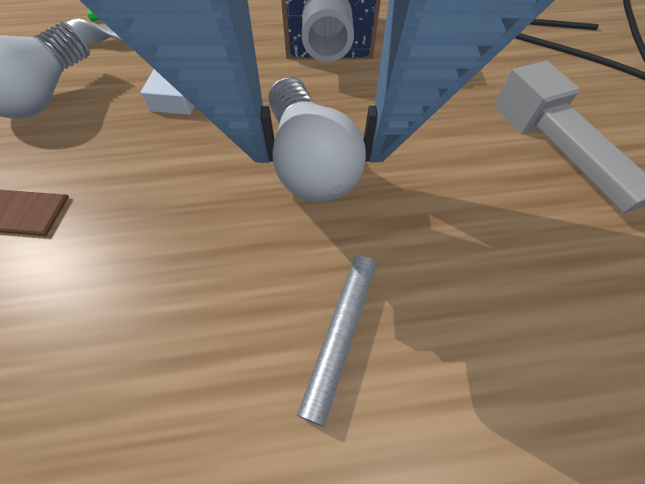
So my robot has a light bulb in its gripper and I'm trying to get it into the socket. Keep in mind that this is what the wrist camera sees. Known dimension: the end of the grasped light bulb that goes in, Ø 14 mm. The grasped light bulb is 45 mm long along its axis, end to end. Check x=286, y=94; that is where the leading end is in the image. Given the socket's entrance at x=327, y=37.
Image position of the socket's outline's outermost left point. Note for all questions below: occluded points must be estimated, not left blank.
x=308, y=36
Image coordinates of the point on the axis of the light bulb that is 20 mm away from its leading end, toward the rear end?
x=306, y=132
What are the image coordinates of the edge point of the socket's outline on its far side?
x=326, y=56
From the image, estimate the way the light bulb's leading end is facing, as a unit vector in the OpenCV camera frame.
[-0.37, -0.81, 0.46]
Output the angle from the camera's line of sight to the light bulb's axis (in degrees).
39.8
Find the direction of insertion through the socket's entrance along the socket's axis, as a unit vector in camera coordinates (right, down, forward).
[-0.01, -0.86, 0.51]
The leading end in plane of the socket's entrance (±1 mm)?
no
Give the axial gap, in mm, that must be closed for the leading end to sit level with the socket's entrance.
31 mm
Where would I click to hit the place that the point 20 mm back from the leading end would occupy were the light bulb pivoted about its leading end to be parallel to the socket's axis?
x=283, y=134
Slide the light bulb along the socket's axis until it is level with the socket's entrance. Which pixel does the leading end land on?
x=289, y=44
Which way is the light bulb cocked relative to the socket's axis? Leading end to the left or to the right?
left
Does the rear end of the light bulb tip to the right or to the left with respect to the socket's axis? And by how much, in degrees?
21.4° right
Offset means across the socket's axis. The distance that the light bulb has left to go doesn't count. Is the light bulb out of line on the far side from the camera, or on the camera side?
On the far side from the camera, 3 mm.
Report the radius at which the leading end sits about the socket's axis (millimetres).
15
